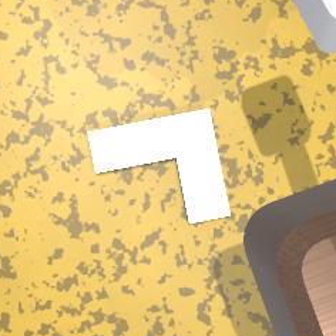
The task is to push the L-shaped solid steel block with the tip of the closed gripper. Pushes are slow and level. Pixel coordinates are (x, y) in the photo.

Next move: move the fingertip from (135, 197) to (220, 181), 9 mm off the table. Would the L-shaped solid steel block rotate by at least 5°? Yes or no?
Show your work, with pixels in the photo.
In the photo, it goes mostly right.
The center of mass is at (169, 156).
The push's line passes below the center of mass.
Pushing right, below the center of mass, turns it counterclockwise.
Answer: Yes
